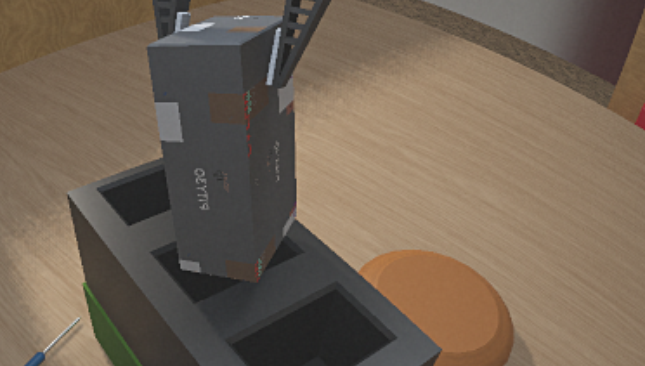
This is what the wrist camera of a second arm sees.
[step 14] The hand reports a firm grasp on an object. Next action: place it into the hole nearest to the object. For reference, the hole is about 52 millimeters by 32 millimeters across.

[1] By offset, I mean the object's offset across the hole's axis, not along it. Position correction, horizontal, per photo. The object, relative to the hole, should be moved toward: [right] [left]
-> Left
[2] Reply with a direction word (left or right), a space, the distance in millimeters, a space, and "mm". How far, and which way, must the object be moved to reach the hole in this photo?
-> left 5.9 mm
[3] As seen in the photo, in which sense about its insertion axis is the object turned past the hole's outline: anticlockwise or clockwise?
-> anticlockwise
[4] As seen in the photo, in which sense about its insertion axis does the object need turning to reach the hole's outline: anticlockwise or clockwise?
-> clockwise
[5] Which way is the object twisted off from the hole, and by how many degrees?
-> Counterclockwise, 33.0°
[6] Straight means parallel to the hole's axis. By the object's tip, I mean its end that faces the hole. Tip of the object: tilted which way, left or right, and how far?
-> 6.8° to the right
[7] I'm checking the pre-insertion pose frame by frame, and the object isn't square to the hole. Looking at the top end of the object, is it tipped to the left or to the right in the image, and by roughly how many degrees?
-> To the left, about 6.8°
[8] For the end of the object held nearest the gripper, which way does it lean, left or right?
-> left
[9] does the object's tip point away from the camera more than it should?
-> no
